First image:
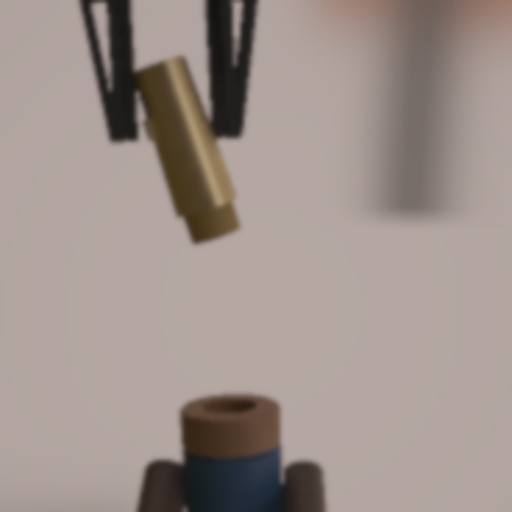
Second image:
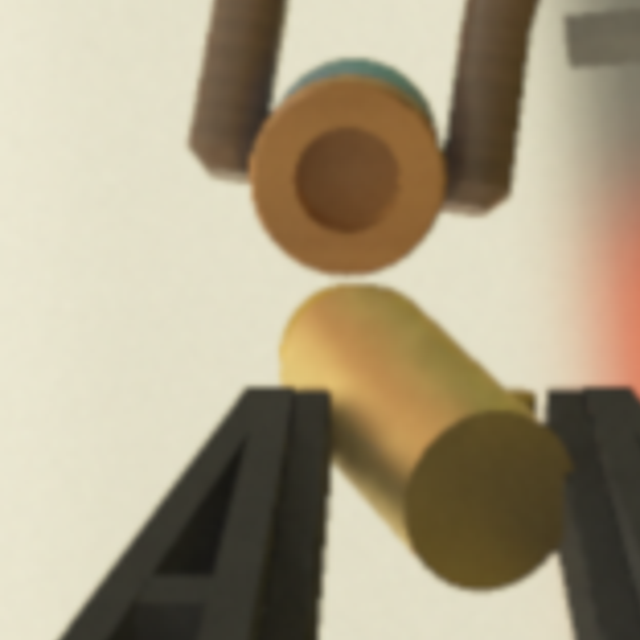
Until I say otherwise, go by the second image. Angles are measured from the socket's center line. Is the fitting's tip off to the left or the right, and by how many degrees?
The left, 16°
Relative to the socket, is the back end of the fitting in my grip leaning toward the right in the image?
Yes
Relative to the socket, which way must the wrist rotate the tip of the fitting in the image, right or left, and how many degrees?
Right, 16 degrees
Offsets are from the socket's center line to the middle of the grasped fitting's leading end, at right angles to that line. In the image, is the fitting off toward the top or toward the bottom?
Bottom
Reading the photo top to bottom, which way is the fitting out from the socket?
Toward the bottom
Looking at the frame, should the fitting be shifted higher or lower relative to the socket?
Higher
